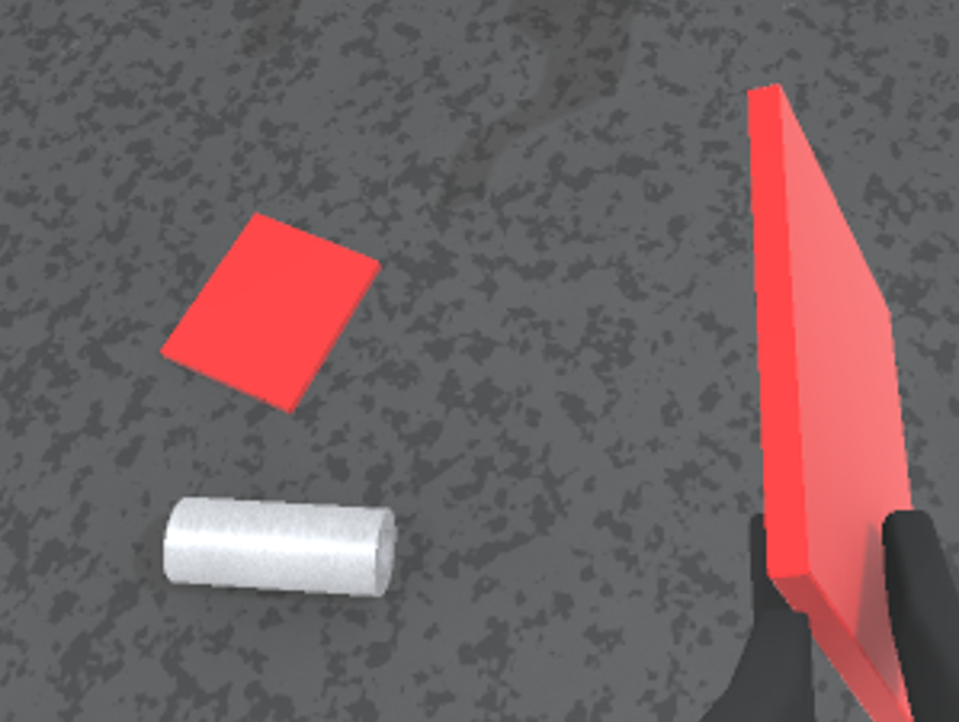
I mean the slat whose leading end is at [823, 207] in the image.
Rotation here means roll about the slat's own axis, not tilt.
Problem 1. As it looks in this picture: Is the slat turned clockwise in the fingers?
No
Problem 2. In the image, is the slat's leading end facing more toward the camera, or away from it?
Away
